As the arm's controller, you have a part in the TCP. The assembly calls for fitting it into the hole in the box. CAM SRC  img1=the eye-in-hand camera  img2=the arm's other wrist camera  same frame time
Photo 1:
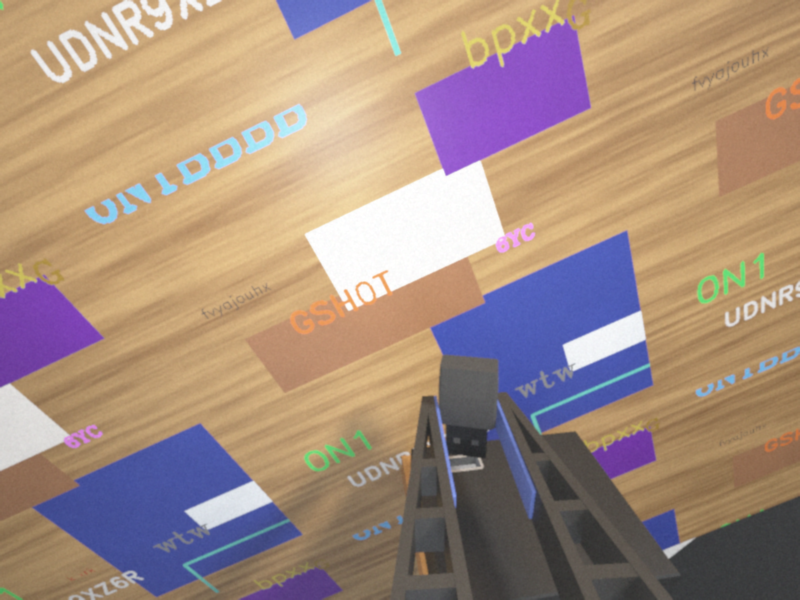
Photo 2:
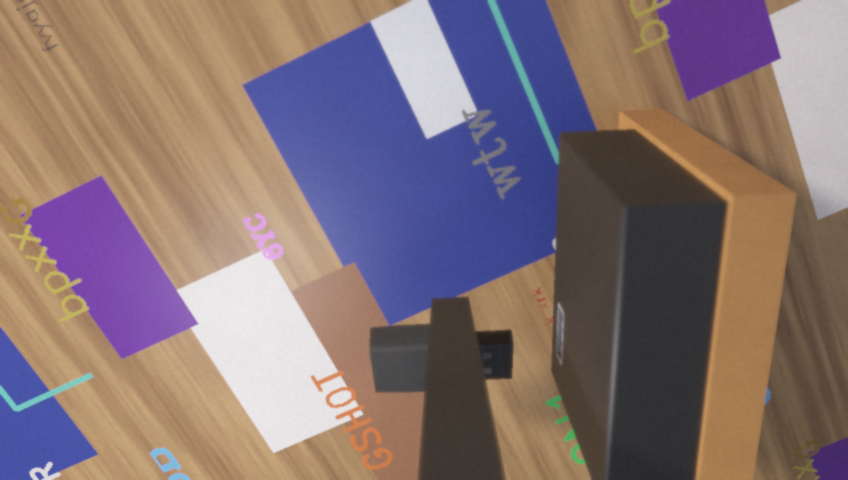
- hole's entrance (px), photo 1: (461, 463)
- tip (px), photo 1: (465, 451)
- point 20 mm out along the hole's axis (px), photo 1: (465, 415)
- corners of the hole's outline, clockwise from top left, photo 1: (441, 459), (476, 455), (481, 466), (444, 471)
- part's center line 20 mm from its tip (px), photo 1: (468, 396)
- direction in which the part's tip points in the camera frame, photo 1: [0.03, 0.92, 0.40]
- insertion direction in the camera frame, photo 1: [0.00, 0.90, 0.43]
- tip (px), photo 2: (512, 354)
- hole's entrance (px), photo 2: (560, 334)
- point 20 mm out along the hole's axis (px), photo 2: (473, 337)
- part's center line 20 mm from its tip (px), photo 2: (422, 358)
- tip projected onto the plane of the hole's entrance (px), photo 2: (565, 351)
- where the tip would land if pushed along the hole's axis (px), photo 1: (463, 479)
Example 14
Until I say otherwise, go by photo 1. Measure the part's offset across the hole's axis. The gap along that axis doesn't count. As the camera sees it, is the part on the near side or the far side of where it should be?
the near side
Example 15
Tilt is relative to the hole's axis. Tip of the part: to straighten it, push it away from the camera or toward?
Away
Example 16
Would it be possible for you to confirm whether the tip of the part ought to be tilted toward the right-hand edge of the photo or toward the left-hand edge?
It ought to be tilted toward the left-hand edge.
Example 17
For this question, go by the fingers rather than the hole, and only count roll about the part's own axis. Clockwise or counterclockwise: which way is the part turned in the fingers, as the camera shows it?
clockwise
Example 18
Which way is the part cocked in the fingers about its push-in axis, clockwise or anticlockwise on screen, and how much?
clockwise, 15°
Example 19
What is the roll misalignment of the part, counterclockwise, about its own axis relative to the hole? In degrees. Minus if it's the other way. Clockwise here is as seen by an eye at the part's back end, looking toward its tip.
-20
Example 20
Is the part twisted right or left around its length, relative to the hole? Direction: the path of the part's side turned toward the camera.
left
